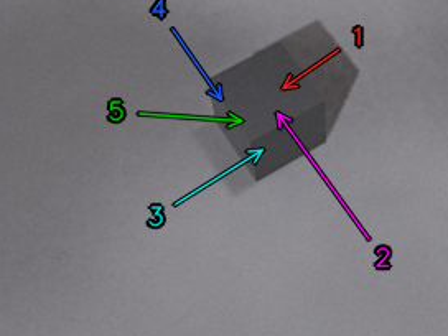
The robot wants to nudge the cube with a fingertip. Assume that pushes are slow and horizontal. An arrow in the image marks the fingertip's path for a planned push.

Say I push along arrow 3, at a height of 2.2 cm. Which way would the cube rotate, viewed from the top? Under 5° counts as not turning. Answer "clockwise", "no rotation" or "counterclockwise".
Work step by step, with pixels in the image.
The push goes from [174, 204] to [262, 150].
In the image, it goes mostly right.
The center of mass is at [268, 112]. Projected to the push's height, it's at [267, 102].
The push's line passes below the center of mass.
Pushing right, below the center of mass, turns it counterclockwise.
Answer: counterclockwise
